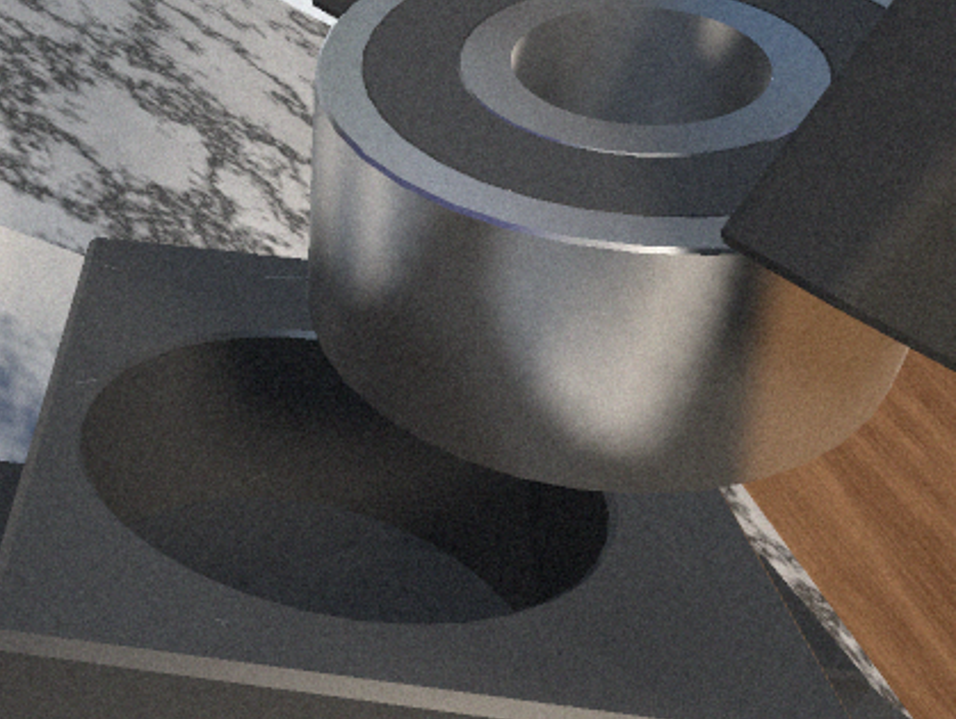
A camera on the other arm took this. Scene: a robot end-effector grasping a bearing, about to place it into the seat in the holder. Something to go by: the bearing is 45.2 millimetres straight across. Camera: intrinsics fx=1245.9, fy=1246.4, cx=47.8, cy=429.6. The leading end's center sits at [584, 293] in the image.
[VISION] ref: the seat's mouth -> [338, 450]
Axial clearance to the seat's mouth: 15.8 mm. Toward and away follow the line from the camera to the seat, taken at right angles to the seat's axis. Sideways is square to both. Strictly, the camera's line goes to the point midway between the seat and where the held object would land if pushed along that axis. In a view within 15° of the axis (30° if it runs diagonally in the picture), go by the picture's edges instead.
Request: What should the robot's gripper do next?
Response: Swing the bearing's tail end 4 degrees right and 15 degrees to the far side, pivoting on its leading end. Shift the bearing 16.4 mm left and 7.6 mm to the near side. Then push it straight in.
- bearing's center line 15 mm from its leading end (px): [621, 135]
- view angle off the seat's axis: 59 degrees
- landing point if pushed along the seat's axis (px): [535, 454]
